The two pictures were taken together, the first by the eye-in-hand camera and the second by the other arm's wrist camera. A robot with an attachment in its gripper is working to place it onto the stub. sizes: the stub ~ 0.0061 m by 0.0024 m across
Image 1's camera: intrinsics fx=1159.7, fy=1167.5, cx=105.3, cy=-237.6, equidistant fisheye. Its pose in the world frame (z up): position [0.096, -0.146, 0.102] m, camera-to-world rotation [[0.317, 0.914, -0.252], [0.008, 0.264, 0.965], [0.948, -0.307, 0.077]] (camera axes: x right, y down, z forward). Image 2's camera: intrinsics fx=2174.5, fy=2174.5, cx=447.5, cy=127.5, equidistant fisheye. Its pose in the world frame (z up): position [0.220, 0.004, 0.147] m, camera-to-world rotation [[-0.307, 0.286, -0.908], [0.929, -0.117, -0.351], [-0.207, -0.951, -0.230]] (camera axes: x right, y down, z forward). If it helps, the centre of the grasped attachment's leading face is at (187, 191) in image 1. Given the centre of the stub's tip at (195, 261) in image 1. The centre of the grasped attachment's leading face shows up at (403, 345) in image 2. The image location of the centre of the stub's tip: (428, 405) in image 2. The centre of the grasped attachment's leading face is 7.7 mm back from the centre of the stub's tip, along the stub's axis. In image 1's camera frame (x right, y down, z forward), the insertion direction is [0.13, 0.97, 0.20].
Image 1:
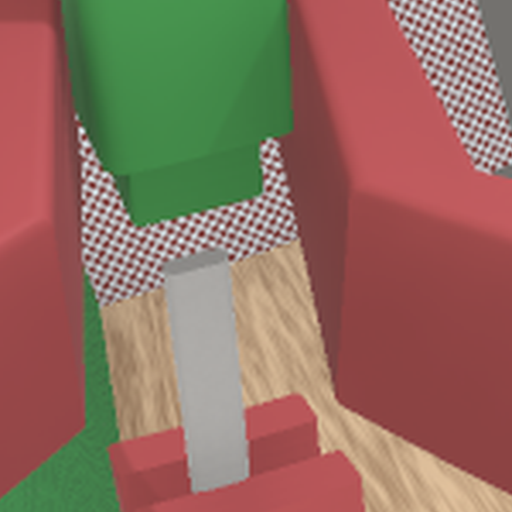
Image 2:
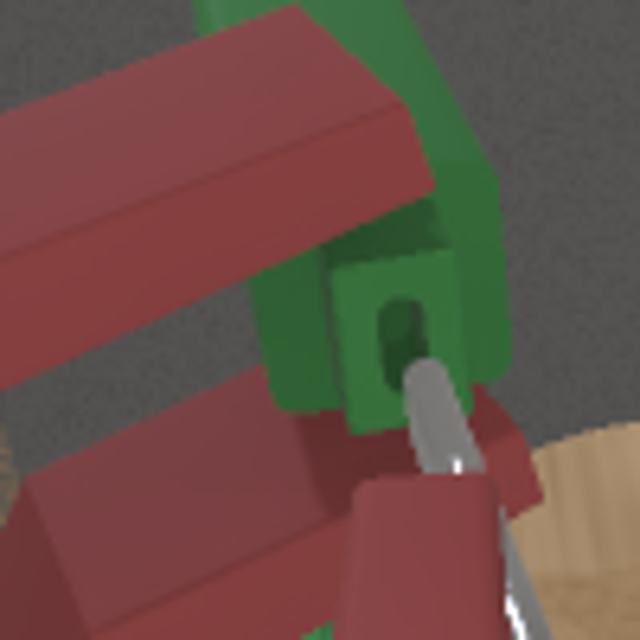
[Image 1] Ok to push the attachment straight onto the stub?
Yes. It's lined up and straight, so push it straight on.

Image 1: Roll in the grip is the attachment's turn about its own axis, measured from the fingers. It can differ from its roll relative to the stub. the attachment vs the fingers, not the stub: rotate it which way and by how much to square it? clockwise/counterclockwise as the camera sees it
clockwise, 13°
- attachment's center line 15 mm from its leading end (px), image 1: (169, 35)
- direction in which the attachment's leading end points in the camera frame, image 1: [0.13, 0.97, 0.20]
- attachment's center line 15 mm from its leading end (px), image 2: (366, 244)
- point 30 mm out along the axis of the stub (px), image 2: (352, 201)
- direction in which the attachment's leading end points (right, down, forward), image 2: [0.18, 0.35, -0.92]
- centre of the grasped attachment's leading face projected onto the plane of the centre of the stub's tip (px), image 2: (426, 405)
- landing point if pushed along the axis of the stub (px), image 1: (196, 261)

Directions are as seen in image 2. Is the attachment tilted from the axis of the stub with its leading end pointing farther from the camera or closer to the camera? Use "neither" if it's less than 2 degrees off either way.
neither
